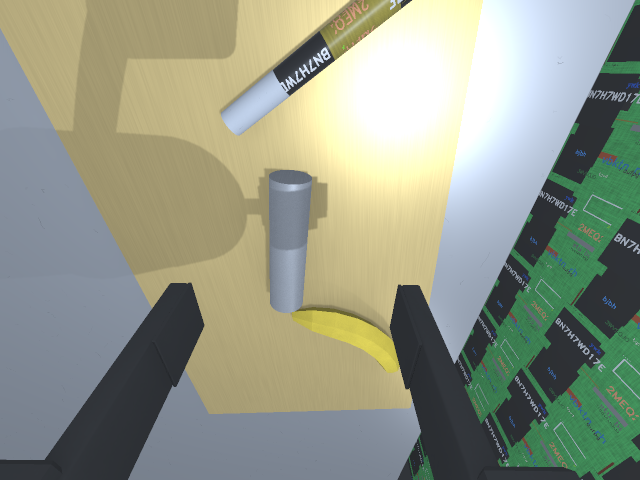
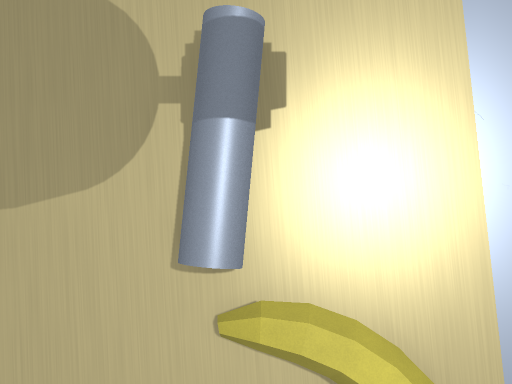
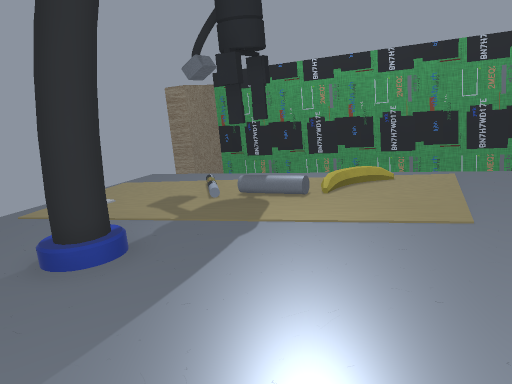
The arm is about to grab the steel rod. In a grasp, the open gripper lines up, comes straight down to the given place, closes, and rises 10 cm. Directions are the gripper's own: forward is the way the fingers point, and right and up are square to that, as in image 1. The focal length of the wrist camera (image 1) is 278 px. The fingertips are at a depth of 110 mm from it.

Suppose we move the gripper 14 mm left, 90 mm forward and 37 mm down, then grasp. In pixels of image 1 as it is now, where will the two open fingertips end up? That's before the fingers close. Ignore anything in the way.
[237, 253] and [341, 254]

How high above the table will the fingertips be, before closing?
22 mm

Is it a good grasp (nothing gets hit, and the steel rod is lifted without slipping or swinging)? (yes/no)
no

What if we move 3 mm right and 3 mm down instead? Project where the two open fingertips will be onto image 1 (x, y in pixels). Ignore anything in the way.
[208, 310] and [400, 312]

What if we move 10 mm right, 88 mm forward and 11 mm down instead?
[265, 224] and [377, 225]

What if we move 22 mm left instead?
[142, 304] and [336, 306]

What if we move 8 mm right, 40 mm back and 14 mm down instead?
[185, 433] and [442, 437]

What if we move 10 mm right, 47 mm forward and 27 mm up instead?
[244, 195] and [401, 197]

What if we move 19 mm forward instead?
[214, 273] and [384, 275]

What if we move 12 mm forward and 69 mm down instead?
[234, 378] and [371, 379]
